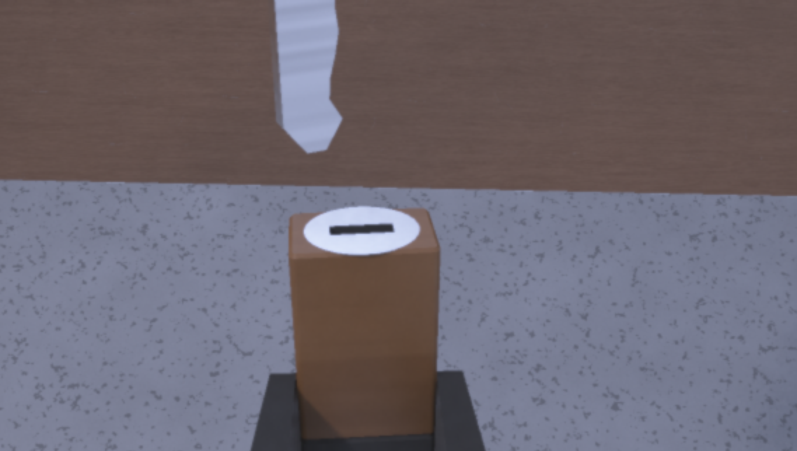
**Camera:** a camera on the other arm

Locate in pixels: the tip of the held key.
(313, 147)

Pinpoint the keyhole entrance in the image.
(361, 229)

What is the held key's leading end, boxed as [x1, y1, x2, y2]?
[300, 142, 326, 153]

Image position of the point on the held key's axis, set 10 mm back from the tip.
(308, 50)

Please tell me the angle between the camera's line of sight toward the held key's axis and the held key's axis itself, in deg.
69

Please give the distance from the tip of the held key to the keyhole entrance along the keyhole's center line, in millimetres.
10.3

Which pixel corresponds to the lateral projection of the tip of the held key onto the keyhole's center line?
(359, 140)

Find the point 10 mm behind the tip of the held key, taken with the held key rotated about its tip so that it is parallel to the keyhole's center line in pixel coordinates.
(308, 49)

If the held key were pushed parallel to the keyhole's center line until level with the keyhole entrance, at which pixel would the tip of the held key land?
(317, 238)

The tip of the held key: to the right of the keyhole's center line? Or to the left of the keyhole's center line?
Left

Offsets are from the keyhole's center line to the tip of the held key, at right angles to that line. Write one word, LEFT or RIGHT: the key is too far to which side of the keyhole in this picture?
LEFT

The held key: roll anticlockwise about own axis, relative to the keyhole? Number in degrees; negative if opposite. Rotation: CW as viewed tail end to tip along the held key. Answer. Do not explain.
20

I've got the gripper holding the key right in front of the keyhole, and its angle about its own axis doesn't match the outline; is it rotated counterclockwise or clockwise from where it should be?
It's rotated 20° counterclockwise from where it should be.

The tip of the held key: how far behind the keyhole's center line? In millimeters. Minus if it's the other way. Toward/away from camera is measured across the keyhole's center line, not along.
-1.9

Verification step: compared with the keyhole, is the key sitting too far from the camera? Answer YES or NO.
NO

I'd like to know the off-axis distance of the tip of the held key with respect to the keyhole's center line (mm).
5.3
